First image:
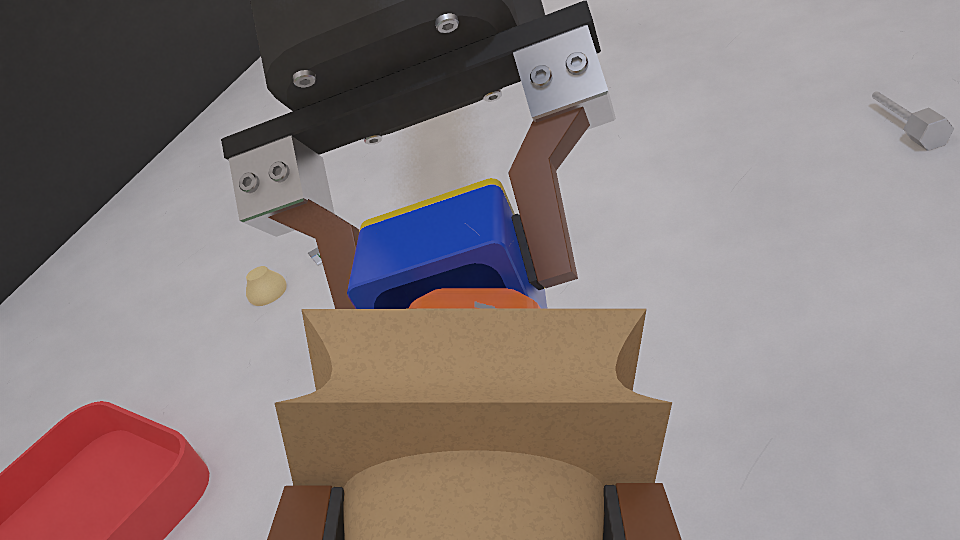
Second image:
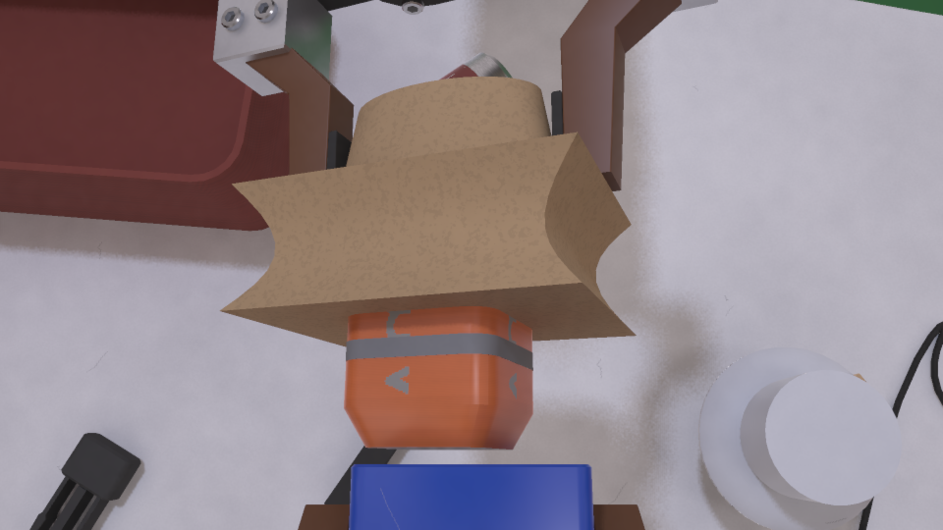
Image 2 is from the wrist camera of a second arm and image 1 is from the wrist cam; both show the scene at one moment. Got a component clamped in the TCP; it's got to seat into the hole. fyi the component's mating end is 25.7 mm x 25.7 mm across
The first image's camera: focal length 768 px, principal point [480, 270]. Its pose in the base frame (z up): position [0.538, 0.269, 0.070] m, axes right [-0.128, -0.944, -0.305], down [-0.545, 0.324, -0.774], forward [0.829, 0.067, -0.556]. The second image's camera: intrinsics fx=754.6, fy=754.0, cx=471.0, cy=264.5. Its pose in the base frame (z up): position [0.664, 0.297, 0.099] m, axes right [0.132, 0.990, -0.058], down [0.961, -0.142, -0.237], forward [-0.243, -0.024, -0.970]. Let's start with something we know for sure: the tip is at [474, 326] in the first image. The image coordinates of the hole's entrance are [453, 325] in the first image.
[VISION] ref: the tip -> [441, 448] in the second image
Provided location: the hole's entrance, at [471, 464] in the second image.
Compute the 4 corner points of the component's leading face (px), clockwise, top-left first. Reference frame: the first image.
[424, 288], [524, 288], [521, 361], [428, 361]
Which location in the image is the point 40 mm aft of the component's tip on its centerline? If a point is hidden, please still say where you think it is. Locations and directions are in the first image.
[474, 488]
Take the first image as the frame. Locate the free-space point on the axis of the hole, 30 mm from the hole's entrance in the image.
[450, 436]
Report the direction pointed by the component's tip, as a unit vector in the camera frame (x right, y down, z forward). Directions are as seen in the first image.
[0.00, -0.60, 0.80]
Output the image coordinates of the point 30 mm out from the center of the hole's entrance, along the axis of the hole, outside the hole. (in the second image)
[471, 283]
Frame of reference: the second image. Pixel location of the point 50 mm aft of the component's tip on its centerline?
[446, 161]
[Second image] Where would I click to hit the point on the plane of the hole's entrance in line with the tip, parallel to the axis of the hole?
[441, 464]
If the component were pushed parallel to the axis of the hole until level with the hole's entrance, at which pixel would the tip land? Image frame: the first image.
[474, 318]
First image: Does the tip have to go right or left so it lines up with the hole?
left
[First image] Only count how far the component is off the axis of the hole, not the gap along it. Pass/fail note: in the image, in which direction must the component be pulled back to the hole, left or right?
Left
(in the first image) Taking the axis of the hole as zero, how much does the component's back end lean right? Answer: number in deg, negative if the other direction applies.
-0.5
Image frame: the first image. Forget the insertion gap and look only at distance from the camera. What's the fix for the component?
Move it away from the camera.
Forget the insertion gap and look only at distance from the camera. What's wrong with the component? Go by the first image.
Too close to the camera.
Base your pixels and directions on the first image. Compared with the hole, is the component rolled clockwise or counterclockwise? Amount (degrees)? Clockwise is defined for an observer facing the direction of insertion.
clockwise, 21.1°
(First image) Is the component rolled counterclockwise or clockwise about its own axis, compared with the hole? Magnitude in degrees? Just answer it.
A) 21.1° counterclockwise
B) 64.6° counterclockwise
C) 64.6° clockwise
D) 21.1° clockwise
D
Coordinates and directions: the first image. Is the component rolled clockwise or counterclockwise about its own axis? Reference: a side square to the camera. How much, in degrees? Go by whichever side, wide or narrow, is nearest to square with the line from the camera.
counterclockwise, 0.4°
